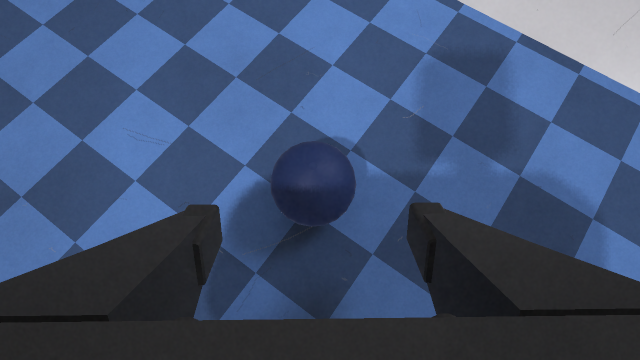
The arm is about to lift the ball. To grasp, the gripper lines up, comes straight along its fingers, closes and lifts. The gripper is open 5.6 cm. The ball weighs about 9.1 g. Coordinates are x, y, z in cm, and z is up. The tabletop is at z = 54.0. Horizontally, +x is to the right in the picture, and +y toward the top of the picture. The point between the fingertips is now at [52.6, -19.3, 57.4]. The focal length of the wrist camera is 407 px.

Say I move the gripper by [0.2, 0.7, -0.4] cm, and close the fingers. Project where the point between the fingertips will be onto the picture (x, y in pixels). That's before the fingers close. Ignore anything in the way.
[322, 205]

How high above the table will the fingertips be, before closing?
3.0 cm

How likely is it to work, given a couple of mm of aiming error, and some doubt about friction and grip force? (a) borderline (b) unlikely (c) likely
b

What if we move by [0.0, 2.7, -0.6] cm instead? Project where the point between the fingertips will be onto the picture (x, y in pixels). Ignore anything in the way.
[315, 150]

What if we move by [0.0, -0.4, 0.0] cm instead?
[314, 235]

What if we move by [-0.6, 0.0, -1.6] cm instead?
[297, 236]

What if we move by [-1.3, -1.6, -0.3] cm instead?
[269, 277]
